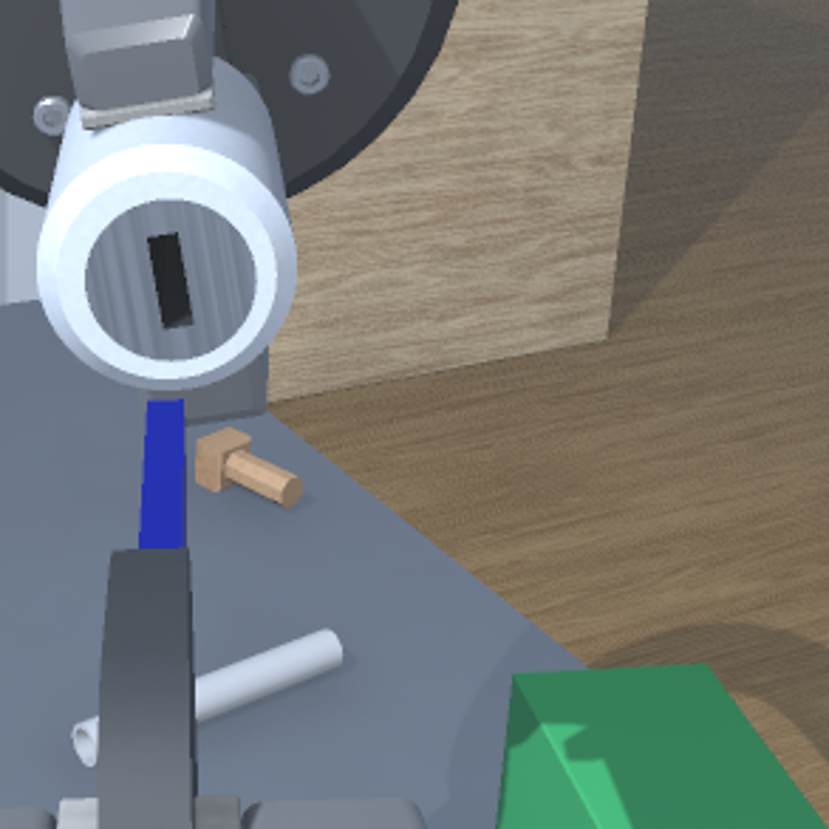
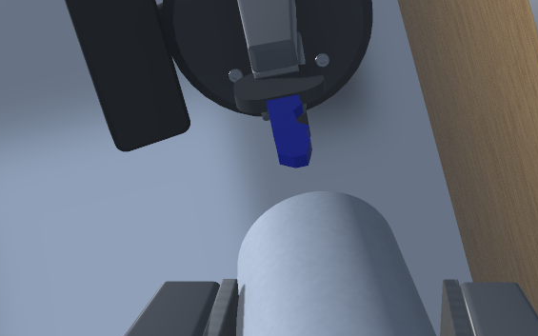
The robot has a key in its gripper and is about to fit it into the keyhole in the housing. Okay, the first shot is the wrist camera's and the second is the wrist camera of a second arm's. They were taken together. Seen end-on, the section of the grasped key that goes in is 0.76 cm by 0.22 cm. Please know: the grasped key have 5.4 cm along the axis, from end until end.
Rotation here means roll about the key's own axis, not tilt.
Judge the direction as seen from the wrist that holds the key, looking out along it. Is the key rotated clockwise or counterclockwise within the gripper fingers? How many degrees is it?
0°
